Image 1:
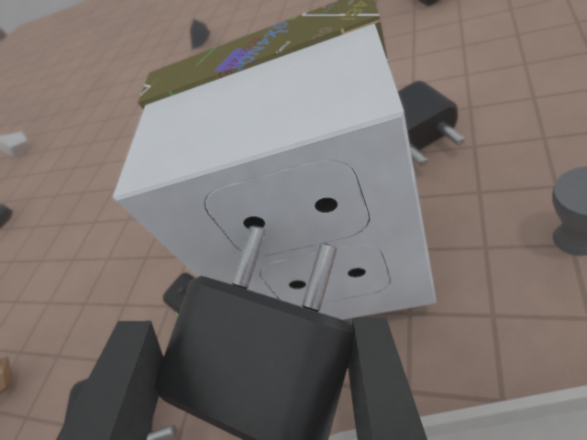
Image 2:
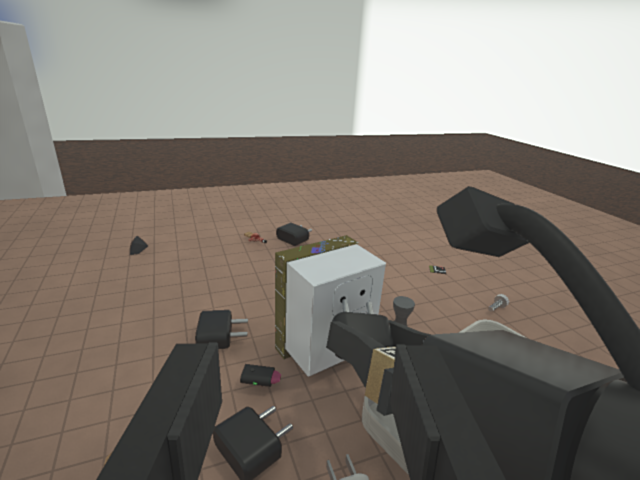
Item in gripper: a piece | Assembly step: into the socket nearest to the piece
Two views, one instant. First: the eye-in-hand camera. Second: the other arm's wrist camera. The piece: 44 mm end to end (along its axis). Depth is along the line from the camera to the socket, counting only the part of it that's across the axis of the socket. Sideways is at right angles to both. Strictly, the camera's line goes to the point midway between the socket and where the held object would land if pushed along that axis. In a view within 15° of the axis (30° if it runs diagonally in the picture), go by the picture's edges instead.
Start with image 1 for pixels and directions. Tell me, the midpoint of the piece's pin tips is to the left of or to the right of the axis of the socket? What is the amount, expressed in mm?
Right, 1 mm

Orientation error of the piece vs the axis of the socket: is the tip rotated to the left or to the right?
Right

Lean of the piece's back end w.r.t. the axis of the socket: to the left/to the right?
Left

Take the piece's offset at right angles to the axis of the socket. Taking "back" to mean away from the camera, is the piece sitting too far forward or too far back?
too far back

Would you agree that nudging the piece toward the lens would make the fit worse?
No

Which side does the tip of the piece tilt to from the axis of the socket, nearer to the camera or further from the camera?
Nearer

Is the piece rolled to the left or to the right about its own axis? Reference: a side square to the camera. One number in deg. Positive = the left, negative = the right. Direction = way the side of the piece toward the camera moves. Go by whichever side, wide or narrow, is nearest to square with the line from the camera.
22

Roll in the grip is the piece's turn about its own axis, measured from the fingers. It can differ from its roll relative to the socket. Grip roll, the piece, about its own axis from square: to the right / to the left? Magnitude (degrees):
Left, 19 deg

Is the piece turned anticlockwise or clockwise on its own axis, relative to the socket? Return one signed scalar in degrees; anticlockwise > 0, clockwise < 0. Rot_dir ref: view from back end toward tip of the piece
-5

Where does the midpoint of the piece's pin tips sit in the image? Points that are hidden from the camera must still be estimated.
x=292, y=236

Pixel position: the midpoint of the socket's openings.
x=289, y=214

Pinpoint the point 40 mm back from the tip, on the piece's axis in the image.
x=240, y=403

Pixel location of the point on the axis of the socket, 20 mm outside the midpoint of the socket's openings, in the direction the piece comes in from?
x=291, y=285

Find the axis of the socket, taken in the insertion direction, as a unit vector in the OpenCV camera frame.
[-0.02, -0.77, 0.63]

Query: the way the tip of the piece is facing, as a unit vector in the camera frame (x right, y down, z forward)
[0.29, -0.94, 0.18]

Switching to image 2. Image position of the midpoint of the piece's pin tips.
x=356, y=301

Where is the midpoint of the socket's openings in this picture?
x=352, y=295

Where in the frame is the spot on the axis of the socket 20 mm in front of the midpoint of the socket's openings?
x=369, y=309

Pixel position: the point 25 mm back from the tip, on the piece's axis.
x=361, y=330

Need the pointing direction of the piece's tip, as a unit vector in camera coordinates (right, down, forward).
[-0.07, -0.70, 0.71]

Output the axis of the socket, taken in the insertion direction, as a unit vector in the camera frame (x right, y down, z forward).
[-0.55, -0.39, 0.74]

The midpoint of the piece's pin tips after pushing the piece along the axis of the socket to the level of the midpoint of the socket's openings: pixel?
x=352, y=298

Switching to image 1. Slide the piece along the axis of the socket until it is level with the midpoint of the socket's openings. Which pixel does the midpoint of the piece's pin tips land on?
x=292, y=219

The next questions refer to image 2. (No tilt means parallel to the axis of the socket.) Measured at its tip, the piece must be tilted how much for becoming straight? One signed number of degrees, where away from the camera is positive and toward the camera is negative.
-6°

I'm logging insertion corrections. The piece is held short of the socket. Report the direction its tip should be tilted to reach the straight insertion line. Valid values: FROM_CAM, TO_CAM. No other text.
TO_CAM
